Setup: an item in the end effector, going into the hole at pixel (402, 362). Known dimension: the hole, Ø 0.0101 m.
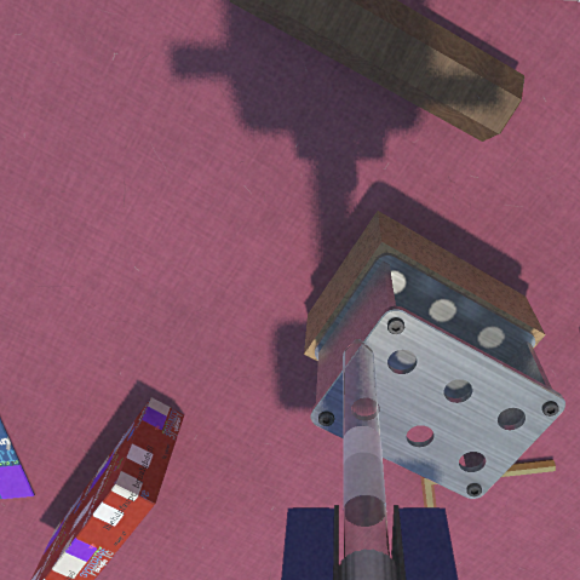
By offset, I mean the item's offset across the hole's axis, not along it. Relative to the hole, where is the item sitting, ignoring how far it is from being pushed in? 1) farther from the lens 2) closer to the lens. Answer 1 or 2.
2

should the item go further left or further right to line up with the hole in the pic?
further right

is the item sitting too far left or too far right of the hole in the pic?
too far left

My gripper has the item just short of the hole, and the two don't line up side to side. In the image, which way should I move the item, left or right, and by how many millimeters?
Right, 13.8 mm
